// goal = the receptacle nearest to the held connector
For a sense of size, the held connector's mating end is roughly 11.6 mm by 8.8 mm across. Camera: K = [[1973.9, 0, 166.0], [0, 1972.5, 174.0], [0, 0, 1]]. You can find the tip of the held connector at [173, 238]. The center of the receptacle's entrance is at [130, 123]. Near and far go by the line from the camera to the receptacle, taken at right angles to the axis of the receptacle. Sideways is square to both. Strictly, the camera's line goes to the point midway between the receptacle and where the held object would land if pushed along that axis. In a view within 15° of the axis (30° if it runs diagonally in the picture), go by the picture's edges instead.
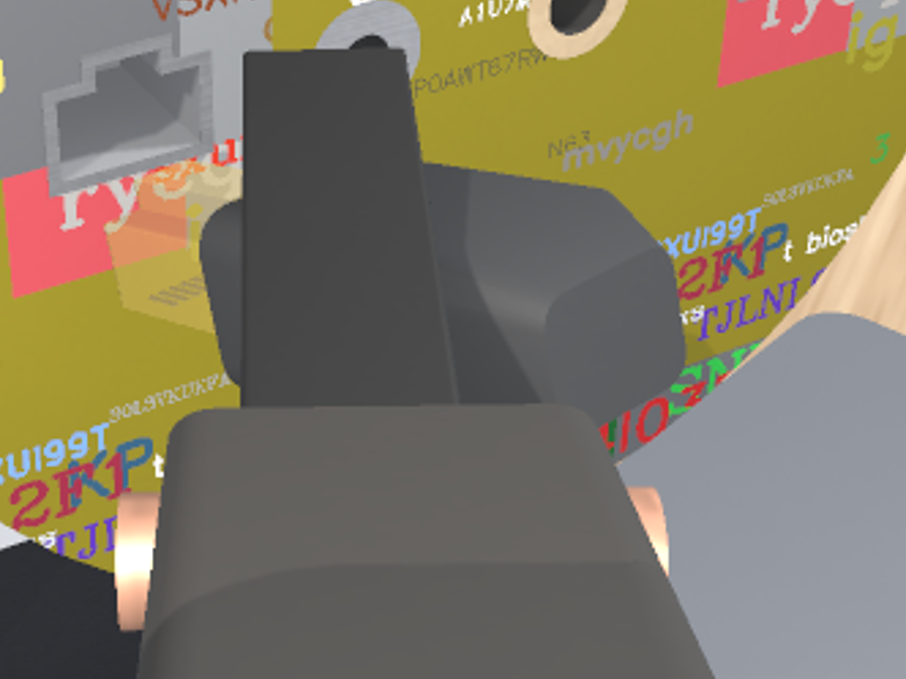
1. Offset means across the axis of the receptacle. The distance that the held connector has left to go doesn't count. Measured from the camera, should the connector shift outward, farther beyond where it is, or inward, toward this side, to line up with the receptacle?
Inward

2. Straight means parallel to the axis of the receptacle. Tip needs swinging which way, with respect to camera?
Toward the camera.

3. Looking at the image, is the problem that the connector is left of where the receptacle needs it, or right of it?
It's left of it.

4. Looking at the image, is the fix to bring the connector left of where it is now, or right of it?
The fix is to bring it right.

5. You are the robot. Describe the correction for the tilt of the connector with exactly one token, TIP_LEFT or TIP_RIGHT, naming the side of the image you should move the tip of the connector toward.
TIP_RIGHT

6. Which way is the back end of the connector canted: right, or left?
It's canted right.
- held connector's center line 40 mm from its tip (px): [567, 329]
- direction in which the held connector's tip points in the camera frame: [-0.57, -0.11, 0.81]
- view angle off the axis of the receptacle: 37 degrees
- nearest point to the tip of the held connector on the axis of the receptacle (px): [174, 167]
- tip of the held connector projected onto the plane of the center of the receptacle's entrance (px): [130, 192]
